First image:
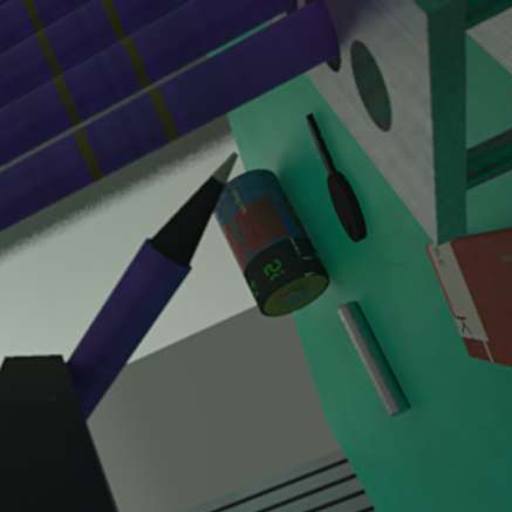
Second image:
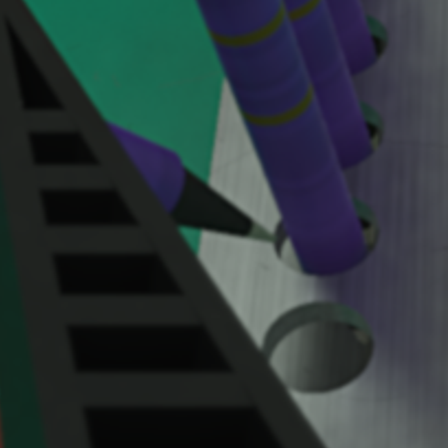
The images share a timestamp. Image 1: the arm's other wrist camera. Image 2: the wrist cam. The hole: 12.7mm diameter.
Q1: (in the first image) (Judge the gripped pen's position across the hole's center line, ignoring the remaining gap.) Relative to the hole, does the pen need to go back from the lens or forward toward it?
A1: Forward toward the lens, 0.8 mm.

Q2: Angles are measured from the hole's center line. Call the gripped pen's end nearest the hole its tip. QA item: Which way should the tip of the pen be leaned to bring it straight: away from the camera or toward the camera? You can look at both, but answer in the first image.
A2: The tip should be leaned 10° away from the camera.

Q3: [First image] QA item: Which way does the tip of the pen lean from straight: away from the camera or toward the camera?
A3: The tip leans 10° toward the camera.

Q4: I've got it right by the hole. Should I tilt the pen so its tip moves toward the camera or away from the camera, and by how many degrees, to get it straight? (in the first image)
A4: Tip away from the camera, 10°

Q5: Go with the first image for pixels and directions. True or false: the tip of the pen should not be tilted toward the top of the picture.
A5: True

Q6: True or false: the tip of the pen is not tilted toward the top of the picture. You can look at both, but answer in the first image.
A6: False

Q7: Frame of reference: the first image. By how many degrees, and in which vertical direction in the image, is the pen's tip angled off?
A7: 32° up
